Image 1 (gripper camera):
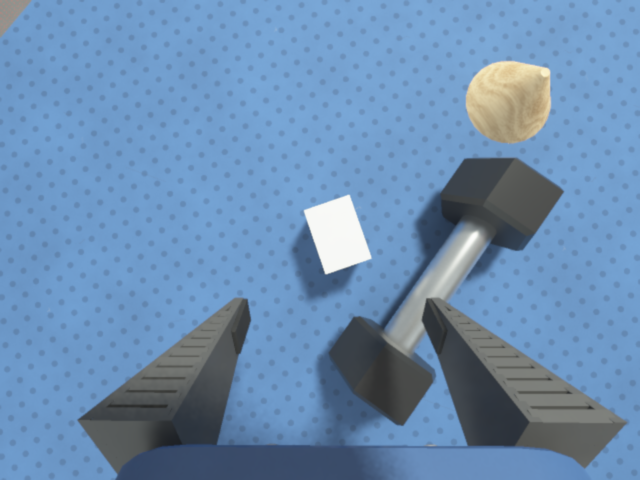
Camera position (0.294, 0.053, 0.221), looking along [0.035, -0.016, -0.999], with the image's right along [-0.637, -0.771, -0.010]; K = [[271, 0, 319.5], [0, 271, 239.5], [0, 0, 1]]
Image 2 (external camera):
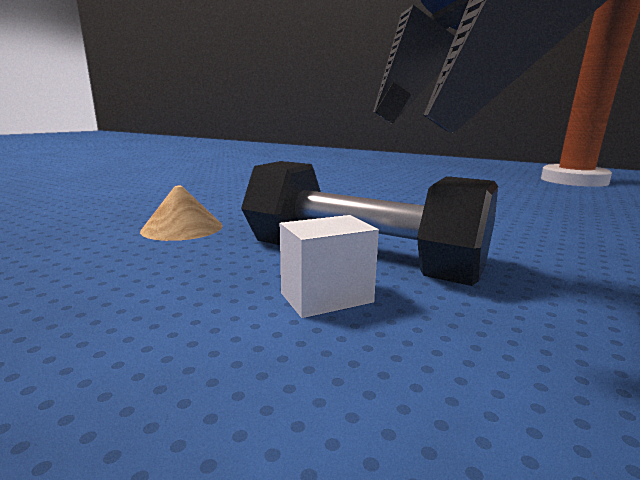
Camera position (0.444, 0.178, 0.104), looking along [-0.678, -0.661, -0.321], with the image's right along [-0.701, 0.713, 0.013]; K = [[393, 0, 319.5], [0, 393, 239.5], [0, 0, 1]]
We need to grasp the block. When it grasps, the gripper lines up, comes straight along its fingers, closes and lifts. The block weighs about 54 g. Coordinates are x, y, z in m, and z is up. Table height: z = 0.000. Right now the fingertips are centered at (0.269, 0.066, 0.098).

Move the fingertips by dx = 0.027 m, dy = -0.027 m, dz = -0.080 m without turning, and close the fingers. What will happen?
It's held firmly, and lifts cleanly.
